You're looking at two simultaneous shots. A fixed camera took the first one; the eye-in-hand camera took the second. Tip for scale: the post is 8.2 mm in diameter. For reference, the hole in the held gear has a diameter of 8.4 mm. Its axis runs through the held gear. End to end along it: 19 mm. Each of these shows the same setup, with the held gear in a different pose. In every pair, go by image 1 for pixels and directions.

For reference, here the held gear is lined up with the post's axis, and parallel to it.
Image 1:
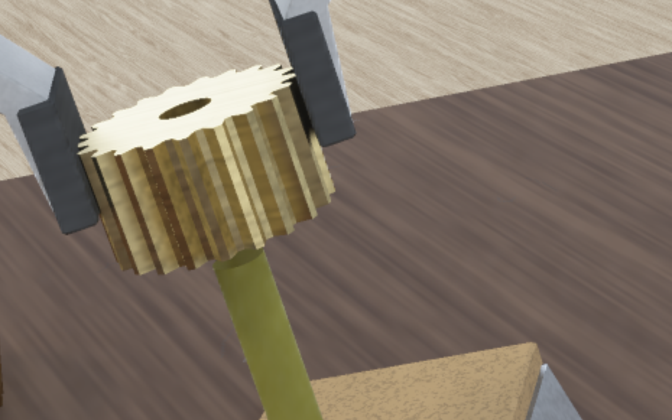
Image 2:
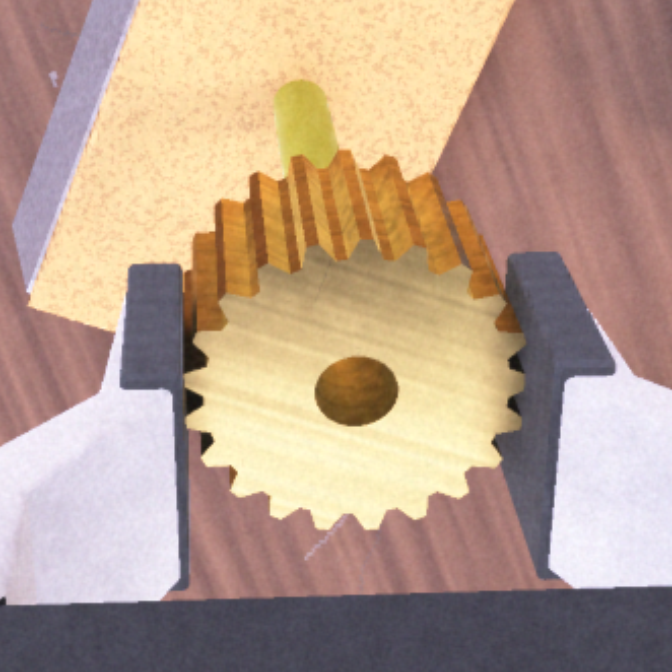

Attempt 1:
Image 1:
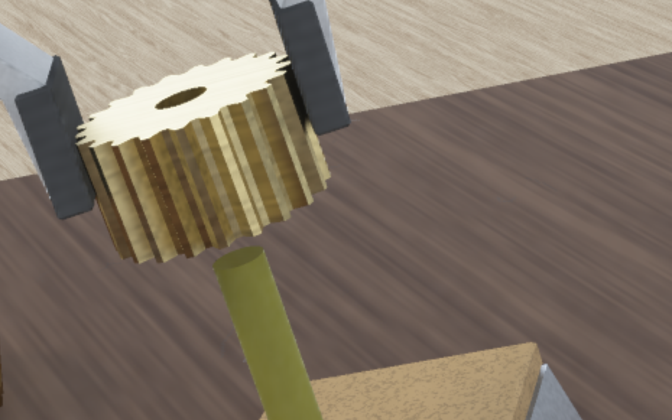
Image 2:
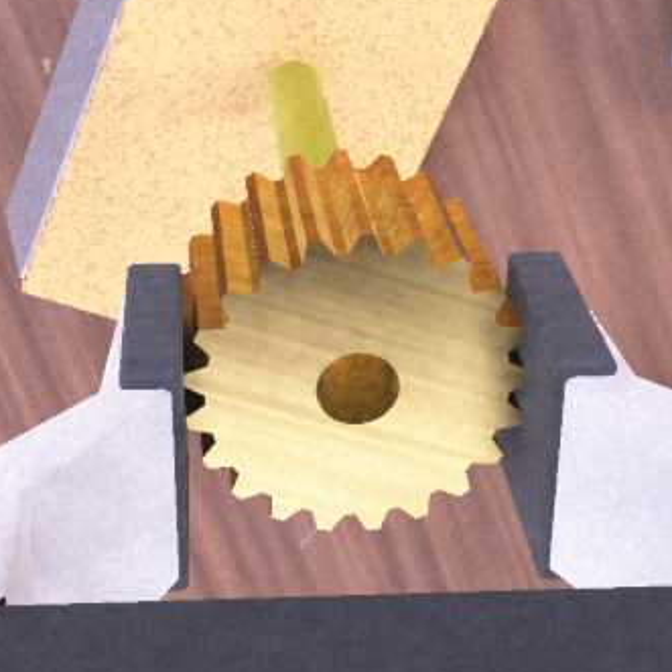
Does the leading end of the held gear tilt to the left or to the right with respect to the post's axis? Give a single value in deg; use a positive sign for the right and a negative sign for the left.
1

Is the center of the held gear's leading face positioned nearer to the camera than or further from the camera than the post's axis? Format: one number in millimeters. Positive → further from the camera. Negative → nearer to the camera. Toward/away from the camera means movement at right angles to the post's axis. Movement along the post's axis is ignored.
3

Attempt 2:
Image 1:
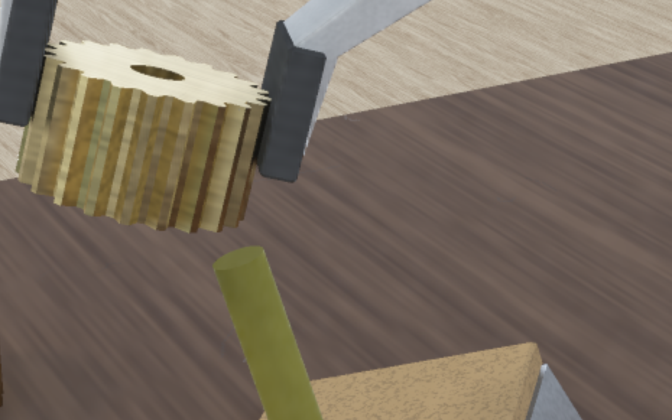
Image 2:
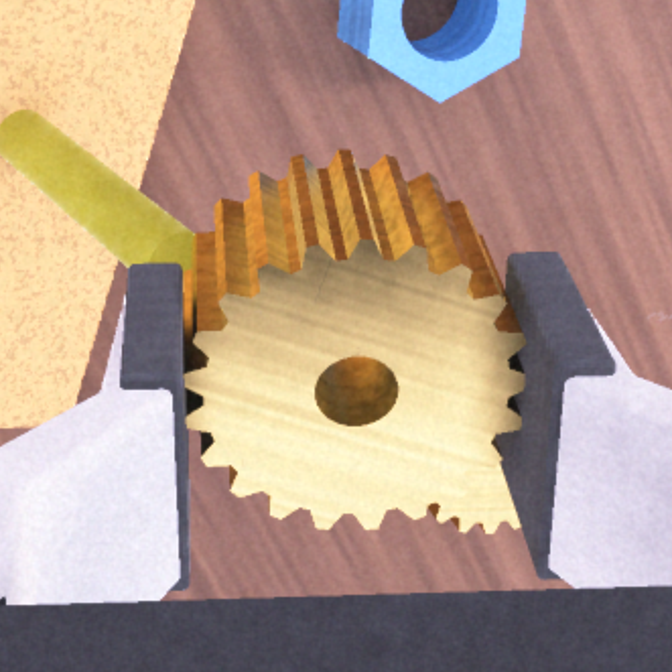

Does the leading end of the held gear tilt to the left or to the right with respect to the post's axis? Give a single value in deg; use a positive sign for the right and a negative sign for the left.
-31

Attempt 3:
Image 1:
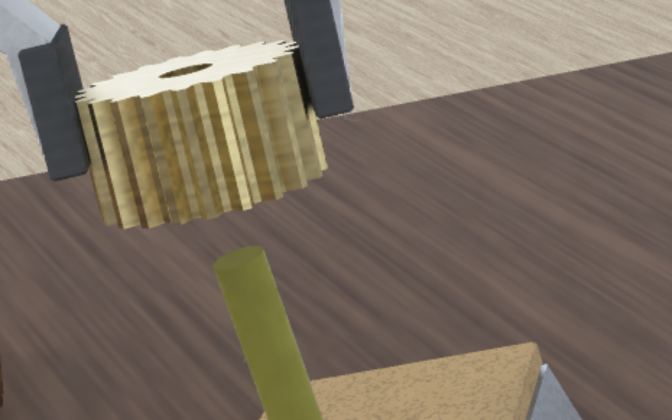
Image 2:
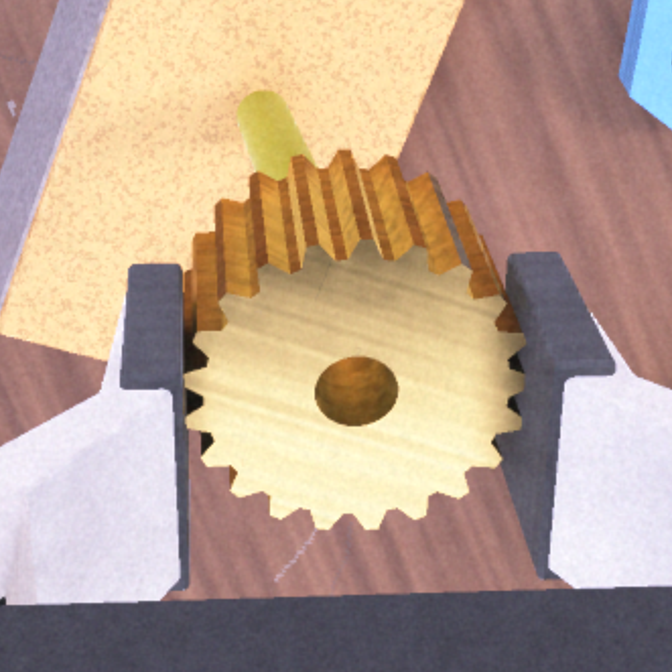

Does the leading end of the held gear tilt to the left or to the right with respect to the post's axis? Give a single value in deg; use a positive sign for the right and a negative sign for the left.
-6

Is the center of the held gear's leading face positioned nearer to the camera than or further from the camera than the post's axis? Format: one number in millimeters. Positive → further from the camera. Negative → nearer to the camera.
0

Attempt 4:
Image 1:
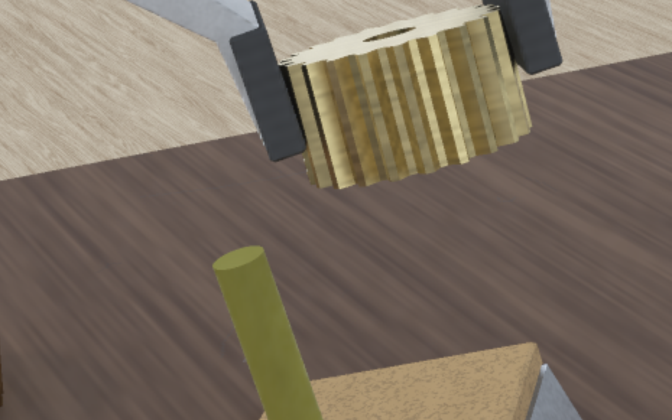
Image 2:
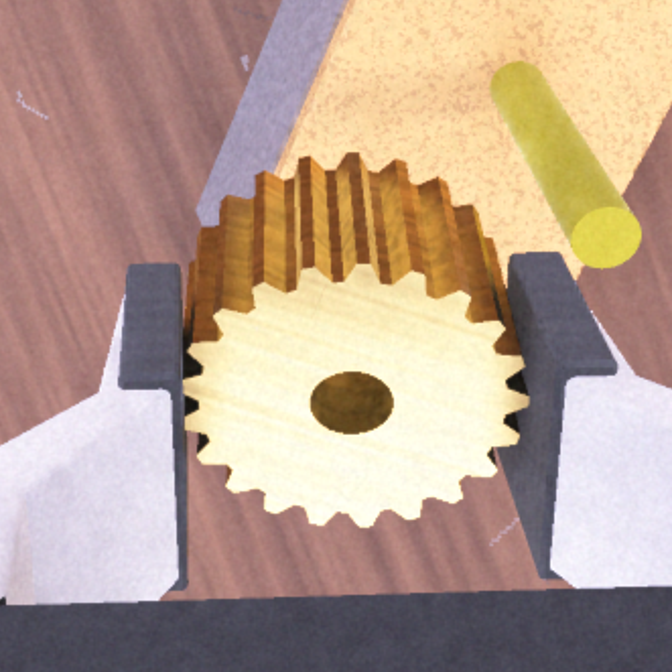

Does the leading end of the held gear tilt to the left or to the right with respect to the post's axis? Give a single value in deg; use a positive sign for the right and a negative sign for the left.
-4

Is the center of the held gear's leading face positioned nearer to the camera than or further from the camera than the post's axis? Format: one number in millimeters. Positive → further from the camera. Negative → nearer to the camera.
1

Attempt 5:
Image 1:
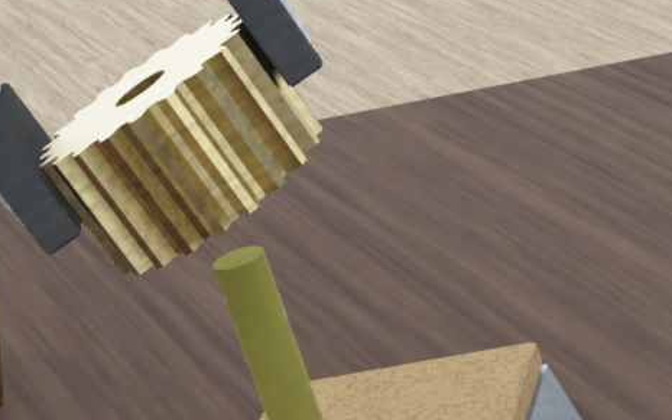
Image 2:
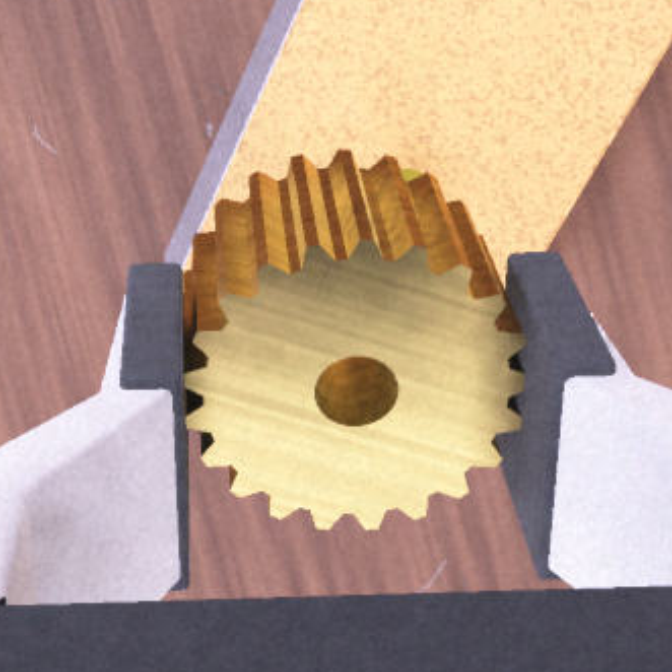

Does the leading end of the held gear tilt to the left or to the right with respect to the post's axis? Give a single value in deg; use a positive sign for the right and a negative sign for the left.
16

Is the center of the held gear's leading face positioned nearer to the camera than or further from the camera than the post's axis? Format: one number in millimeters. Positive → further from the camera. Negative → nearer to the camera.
-18
